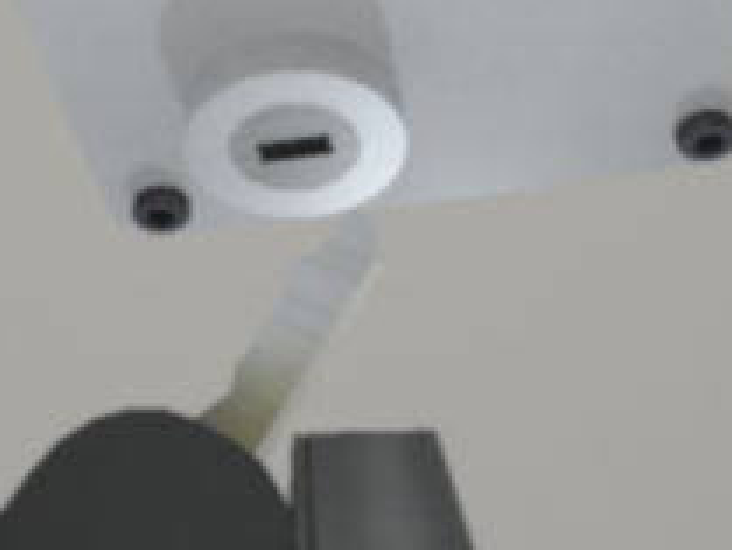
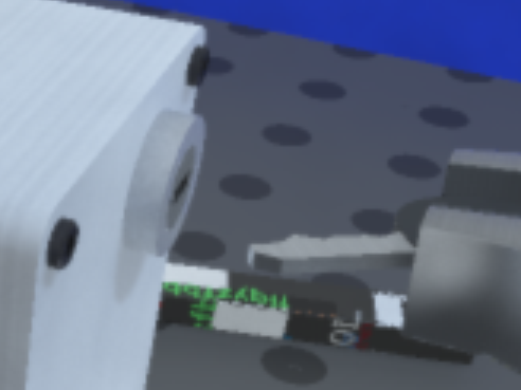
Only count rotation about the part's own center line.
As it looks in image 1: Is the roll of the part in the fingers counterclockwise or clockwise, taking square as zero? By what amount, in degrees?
counterclockwise, 11°
